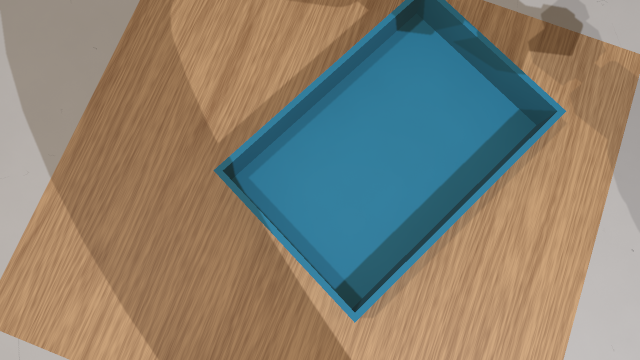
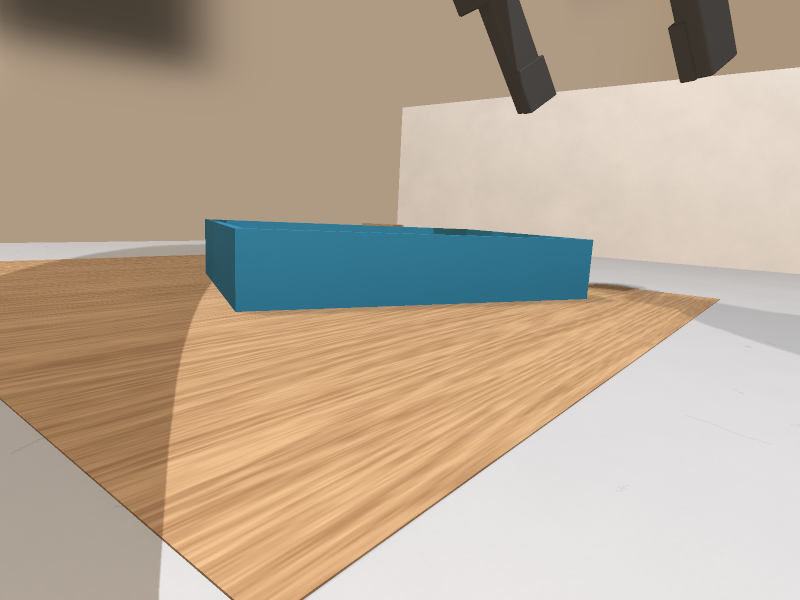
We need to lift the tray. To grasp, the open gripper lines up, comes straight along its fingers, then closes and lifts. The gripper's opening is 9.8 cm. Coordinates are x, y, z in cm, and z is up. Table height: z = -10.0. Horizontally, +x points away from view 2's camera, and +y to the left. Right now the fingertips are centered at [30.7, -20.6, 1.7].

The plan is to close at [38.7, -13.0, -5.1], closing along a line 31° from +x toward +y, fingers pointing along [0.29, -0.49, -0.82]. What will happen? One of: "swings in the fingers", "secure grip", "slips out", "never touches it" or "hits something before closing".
never touches it
